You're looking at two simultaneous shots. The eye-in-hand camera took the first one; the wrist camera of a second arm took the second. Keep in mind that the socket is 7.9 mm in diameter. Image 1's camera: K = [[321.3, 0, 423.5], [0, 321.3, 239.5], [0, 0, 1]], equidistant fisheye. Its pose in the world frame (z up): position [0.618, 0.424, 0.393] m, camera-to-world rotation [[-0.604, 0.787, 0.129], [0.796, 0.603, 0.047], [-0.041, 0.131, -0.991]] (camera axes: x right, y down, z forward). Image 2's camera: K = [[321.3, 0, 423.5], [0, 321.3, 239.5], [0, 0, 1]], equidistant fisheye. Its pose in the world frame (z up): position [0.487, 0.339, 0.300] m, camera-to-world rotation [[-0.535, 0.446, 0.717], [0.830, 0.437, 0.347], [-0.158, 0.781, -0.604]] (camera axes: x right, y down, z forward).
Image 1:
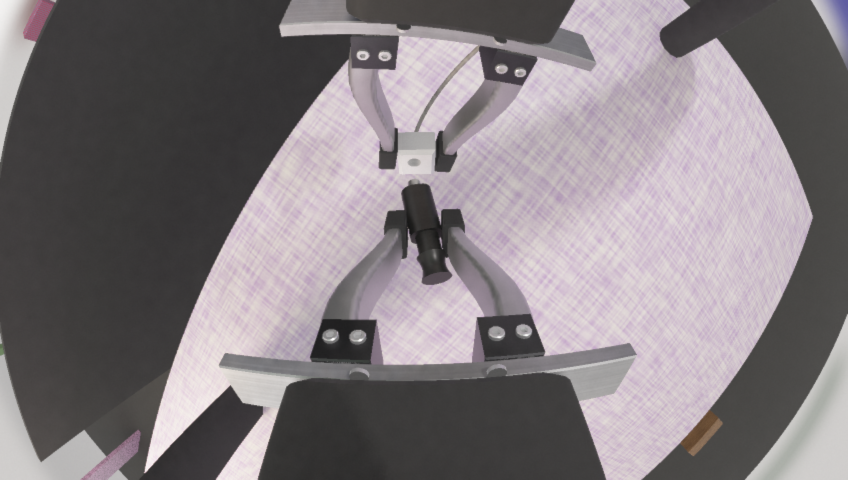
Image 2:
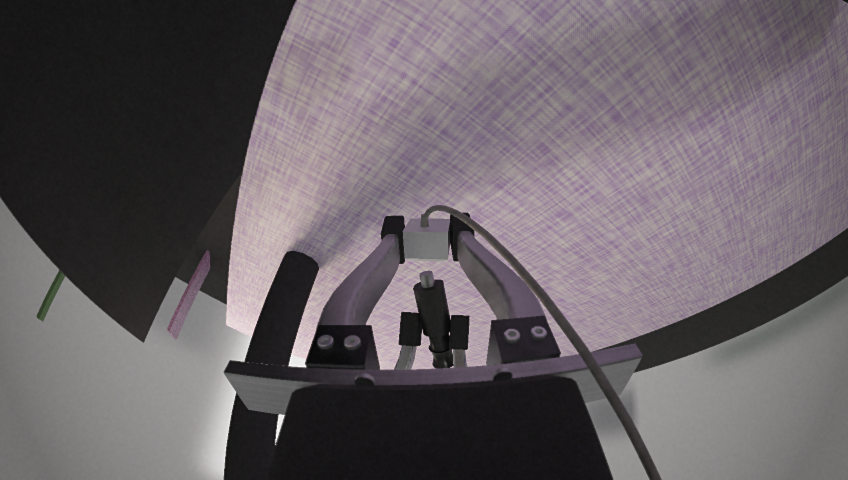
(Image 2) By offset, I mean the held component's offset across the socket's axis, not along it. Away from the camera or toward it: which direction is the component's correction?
Toward the camera.
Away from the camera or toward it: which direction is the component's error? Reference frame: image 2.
Away from the camera.
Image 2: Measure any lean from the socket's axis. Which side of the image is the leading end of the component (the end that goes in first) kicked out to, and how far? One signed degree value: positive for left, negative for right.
10°
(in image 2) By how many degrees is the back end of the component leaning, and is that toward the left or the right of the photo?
10°, toward the right.
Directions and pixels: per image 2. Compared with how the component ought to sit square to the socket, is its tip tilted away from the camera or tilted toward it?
Away from the camera
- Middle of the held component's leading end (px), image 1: (413,182)
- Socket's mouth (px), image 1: (414,162)
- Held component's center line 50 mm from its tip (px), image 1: (432,260)
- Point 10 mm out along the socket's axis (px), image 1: (414,176)
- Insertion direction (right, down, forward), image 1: [-0.02, -0.91, 0.41]
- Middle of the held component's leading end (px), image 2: (425,273)
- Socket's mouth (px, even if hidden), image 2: (425,255)
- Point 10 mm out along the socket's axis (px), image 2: (425,272)
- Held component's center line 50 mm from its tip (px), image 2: (441,349)
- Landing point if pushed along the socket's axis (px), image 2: (425,252)
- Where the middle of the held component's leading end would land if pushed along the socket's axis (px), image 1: (413,166)
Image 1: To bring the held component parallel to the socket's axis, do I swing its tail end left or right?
Left
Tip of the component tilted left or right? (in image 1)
Left
